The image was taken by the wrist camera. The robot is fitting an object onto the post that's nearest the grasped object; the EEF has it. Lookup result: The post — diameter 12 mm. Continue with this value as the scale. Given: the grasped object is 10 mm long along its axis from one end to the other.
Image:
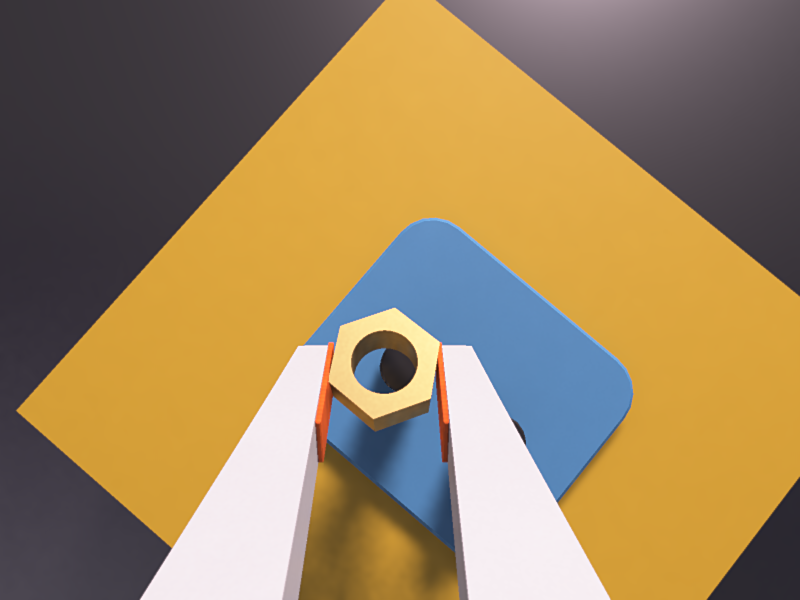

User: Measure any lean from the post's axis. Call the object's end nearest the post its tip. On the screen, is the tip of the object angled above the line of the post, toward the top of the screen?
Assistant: No
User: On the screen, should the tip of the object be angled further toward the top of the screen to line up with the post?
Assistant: Yes
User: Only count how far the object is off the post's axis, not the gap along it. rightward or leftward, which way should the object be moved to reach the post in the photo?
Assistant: rightward
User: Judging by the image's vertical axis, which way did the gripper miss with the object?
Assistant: Down
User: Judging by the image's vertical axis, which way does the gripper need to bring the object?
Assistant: Up
